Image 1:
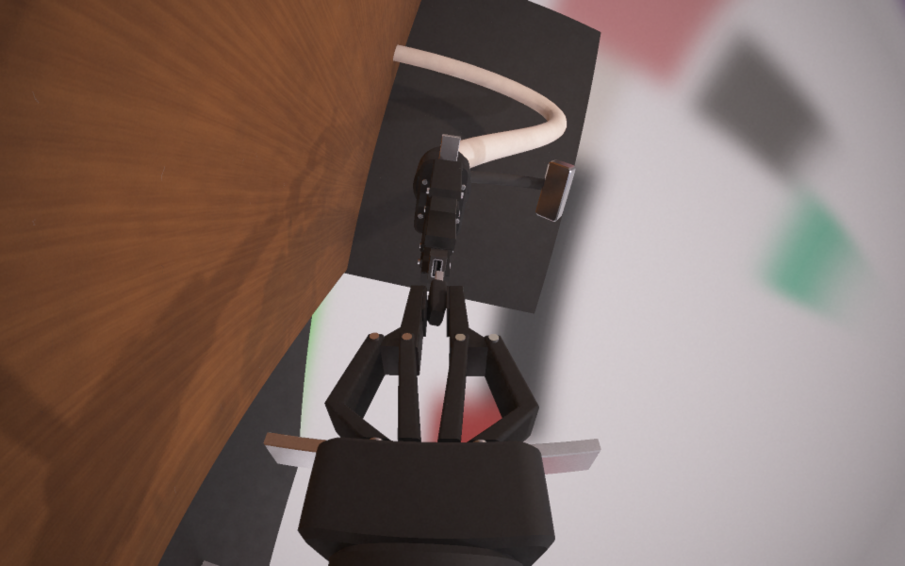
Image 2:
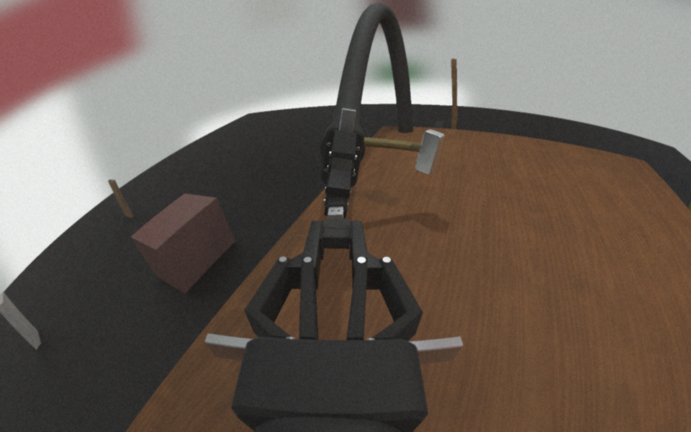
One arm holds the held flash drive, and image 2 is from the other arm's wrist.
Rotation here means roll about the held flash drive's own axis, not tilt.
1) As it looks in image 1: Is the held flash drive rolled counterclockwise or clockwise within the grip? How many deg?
clockwise, 12 deg

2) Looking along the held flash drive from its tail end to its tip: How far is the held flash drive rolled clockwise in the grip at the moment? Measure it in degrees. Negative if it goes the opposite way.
12
